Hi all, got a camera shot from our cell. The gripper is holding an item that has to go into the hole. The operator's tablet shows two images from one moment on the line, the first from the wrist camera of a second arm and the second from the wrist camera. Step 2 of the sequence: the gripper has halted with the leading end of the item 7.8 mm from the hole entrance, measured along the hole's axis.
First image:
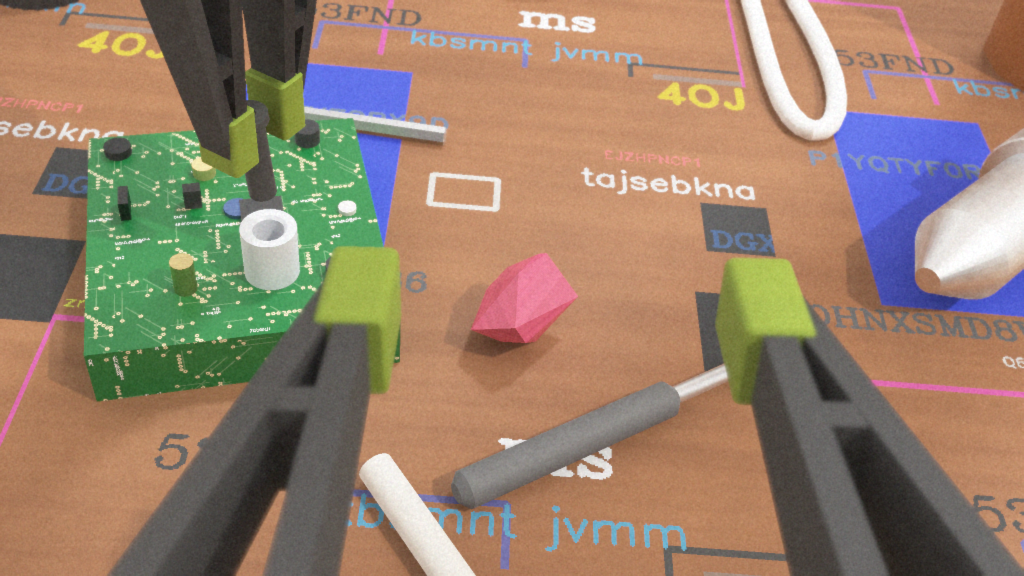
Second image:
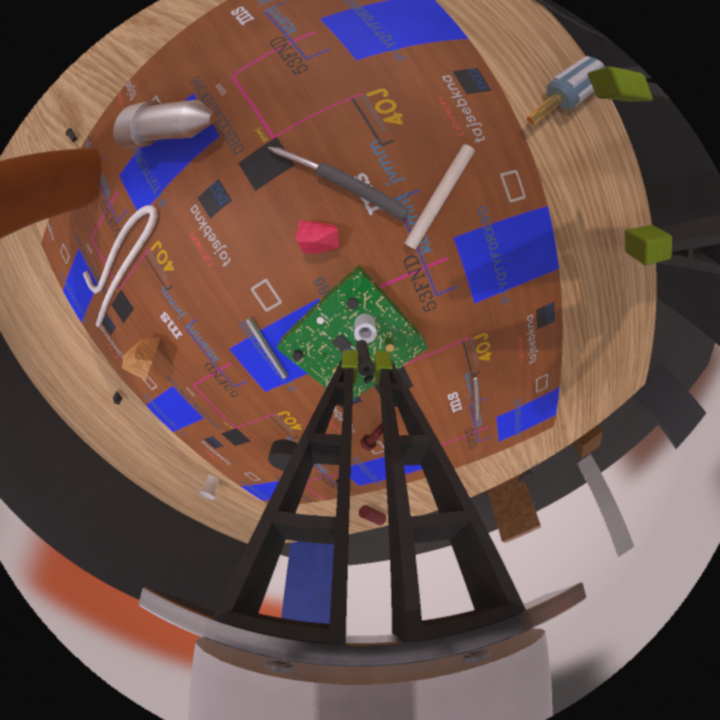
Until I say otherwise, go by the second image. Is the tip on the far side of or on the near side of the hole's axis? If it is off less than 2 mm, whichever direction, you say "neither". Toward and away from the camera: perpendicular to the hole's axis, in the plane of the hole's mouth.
far side
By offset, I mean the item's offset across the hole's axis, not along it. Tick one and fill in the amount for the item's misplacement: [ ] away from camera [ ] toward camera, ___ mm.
Away from camera, 2.5 mm
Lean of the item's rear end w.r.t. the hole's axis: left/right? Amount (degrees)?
right, 6 degrees
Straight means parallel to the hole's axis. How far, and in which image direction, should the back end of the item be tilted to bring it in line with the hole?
6° to the left
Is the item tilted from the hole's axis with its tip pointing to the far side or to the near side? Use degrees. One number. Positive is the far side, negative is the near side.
0
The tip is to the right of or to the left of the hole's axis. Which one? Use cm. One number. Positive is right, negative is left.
-0.24
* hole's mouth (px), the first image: [268, 227]
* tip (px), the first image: [262, 191]
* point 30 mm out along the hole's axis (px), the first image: [258, 121]
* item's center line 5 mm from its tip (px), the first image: [259, 175]
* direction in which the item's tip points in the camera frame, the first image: [-0.04, 0.64, 0.77]
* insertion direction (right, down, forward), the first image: [-0.09, 0.70, 0.71]
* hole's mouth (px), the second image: [365, 333]
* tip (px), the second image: [361, 344]
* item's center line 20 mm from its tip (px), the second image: [365, 365]
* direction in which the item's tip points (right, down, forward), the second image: [-0.08, -0.56, 0.83]
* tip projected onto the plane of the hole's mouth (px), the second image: [361, 337]
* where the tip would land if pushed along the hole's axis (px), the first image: [265, 217]
